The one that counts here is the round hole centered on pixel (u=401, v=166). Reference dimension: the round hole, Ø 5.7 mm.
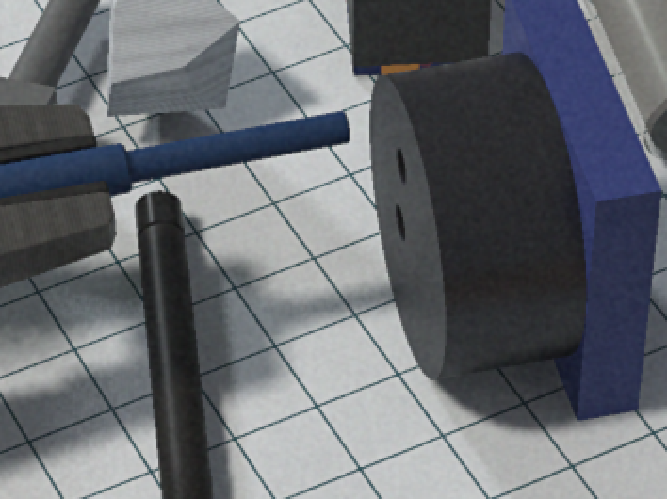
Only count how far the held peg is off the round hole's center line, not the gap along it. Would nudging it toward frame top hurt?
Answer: Yes
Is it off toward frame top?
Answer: Yes
